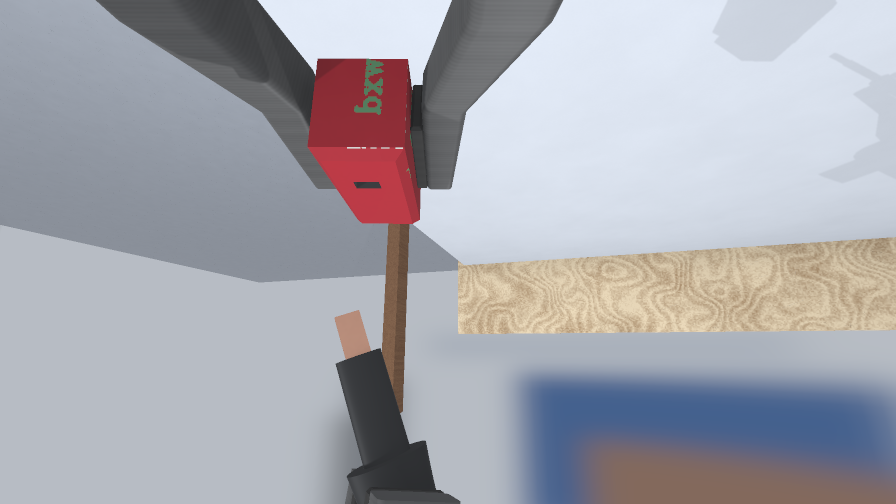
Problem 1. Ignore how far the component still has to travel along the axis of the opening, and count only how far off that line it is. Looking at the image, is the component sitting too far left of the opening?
Yes

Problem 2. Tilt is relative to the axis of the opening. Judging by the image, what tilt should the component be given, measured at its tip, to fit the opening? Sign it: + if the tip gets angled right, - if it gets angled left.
19°
